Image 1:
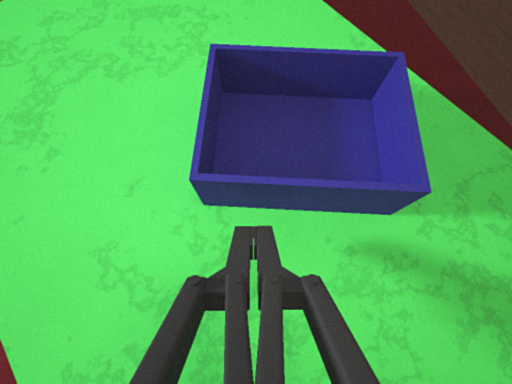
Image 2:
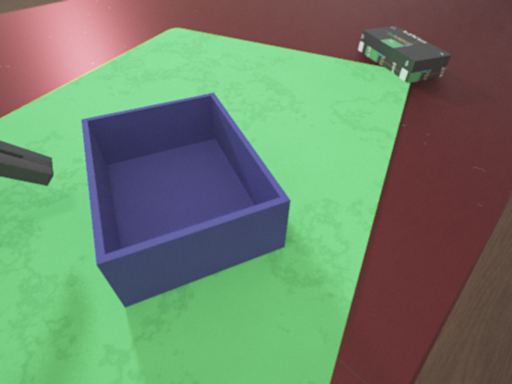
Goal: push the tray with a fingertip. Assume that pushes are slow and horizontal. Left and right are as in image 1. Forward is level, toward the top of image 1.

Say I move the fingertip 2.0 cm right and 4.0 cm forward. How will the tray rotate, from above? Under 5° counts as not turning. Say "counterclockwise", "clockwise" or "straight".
straight

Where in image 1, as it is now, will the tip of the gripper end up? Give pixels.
[289, 164]
